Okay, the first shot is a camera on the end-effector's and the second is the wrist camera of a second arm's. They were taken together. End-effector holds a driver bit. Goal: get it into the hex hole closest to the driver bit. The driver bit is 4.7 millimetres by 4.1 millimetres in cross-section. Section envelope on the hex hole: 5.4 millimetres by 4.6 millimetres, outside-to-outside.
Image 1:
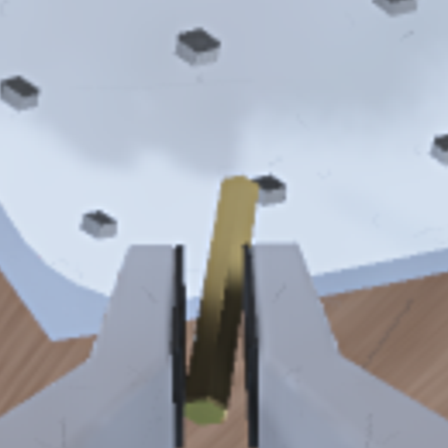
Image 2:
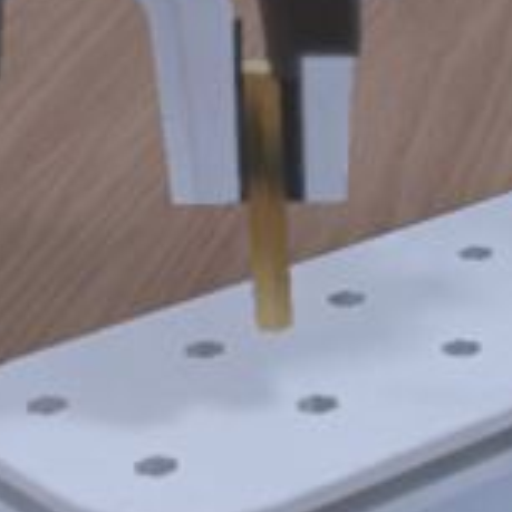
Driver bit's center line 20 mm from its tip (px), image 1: [217, 329]
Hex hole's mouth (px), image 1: [267, 190]
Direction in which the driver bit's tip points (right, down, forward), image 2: [0.02, 0.86, 0.51]

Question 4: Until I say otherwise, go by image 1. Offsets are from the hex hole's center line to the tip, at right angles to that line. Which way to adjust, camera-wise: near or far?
Far.

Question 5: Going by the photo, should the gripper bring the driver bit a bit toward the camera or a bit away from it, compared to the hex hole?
A bit away from the camera, 6.7 mm.
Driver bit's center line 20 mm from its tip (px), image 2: [262, 156]
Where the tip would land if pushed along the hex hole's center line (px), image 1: [246, 144]
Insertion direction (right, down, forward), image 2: [0.02, 0.86, 0.51]

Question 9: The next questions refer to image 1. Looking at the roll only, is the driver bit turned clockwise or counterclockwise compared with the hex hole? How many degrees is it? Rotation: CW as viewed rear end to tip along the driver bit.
Unclear from this view: somewhere between 18° clockwise and 9° counterclockwise. A closer look or another angle would help.
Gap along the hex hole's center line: 7.4 mm
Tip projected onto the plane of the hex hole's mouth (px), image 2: [278, 384]
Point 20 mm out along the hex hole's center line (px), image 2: [307, 237]
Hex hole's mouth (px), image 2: [317, 404]
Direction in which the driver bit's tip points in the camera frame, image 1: [0.13, -0.55, 0.83]
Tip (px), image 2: [274, 325]

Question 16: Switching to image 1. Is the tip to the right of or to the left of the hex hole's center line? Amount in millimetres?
3.1 mm left

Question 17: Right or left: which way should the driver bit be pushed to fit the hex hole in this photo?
It should be pushed to the right.
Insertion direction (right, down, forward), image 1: [0.13, -0.55, 0.83]
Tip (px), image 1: [239, 188]
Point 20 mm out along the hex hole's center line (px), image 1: [250, 320]
